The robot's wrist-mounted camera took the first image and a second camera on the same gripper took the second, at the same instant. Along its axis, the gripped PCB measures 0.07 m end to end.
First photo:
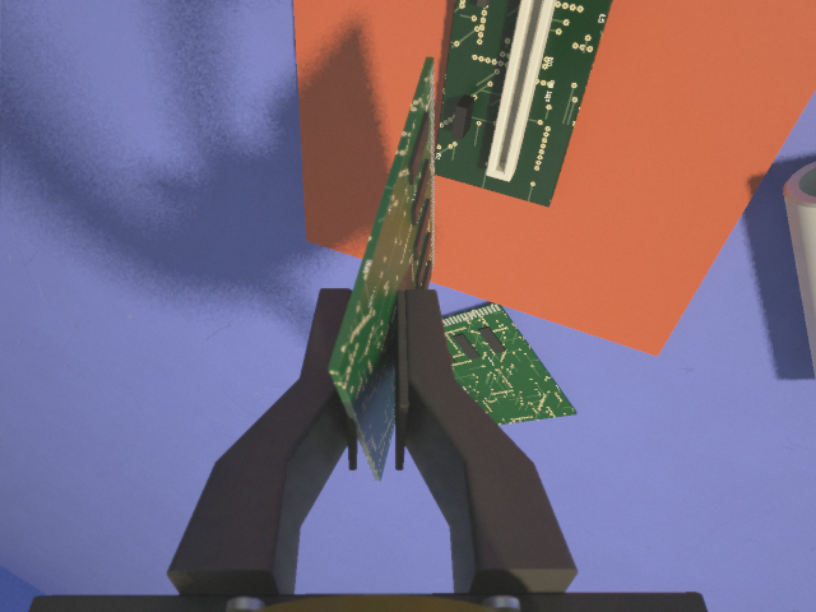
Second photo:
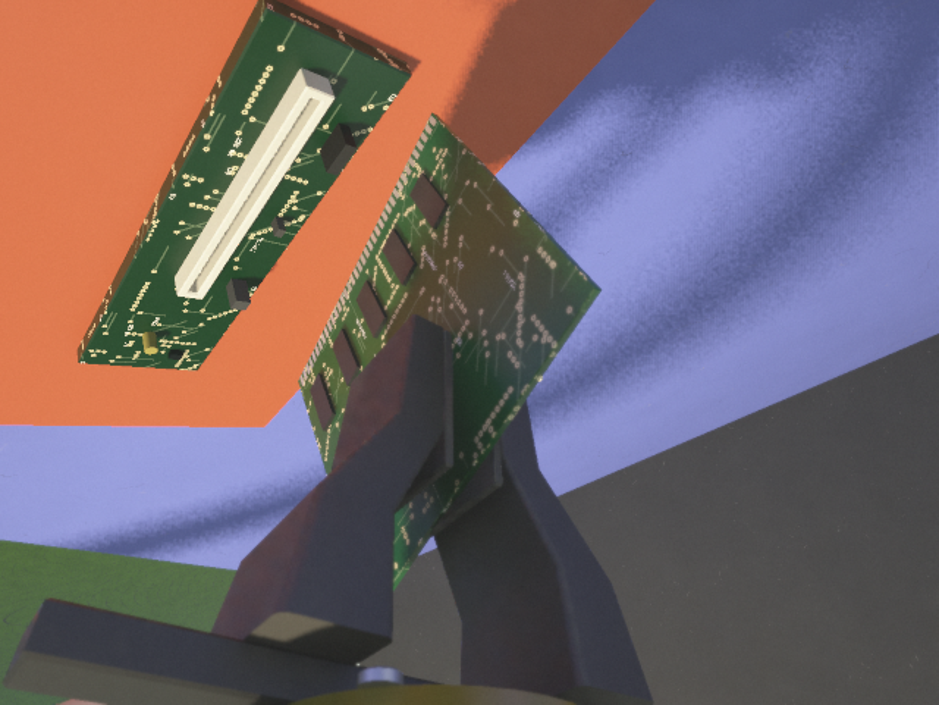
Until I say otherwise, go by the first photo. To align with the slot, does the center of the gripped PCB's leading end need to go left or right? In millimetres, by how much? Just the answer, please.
Right, 12.9 mm
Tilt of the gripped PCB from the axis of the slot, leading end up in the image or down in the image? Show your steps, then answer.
Leading end at [431, 180]
50 mm back along its center line: [385, 354]
If it were straight, that would be at [347, 304]
The difference has a component of 50.0 px down in the image
At about 3.26 px/mm, that's 50.0 / 3.26 = 15.3 mm
Its tail end leans asin(15.3 / 50) = 18° that way, so its leading end points up in the image
Answer: Up
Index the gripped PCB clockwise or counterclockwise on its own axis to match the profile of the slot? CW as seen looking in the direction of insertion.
Clockwise
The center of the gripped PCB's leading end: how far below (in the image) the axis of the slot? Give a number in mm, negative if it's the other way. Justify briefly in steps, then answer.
Leading end at [431, 180], slot at [526, 46]
Gap along the axis ≈ 35.7 mm
Pushed straight in, it lands at [472, 121]
Its miss has a component of 82.2 px down in the image
Scale that way ≈ 3.45 px/mm
Offset = 82.2 / 3.45 = 23.8 mm
Answer: +23.8
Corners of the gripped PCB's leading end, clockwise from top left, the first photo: [426, 62], [434, 63], [435, 258], [430, 257]
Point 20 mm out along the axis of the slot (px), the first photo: [507, 75]
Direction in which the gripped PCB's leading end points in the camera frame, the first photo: [0.23, -0.86, 0.46]
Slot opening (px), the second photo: [247, 208]
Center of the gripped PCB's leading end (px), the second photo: [361, 260]
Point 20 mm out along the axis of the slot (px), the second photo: [261, 265]
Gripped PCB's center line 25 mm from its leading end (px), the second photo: [391, 320]
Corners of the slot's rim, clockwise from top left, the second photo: [310, 101], [320, 104], [198, 292], [189, 291]
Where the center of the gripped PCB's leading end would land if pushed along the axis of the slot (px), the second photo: [326, 156]
